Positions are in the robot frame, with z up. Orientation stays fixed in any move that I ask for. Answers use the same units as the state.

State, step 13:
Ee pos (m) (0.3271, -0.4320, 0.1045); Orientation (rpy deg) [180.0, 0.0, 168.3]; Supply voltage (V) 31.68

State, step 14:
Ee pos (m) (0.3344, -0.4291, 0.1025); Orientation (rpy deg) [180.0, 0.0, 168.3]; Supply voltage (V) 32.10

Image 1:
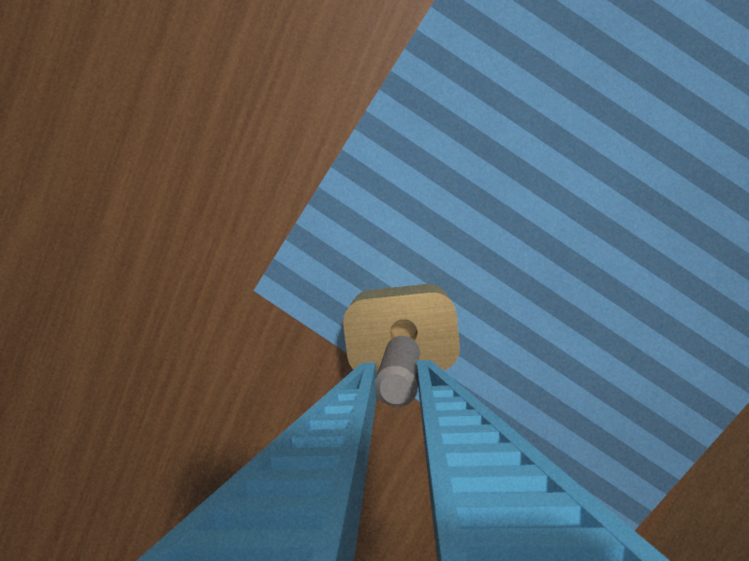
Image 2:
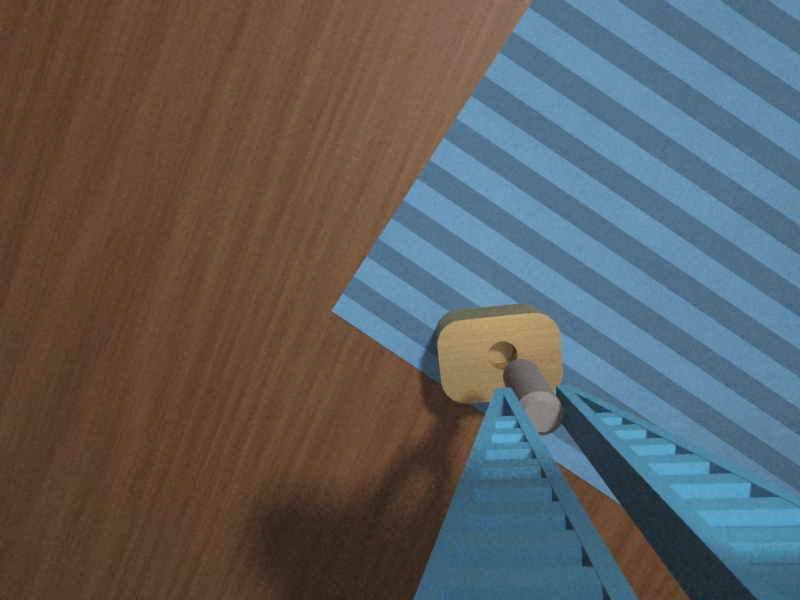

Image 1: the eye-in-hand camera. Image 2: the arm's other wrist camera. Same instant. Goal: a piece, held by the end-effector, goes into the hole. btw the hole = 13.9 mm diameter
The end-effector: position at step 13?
(0.3271, -0.4320, 0.1045)
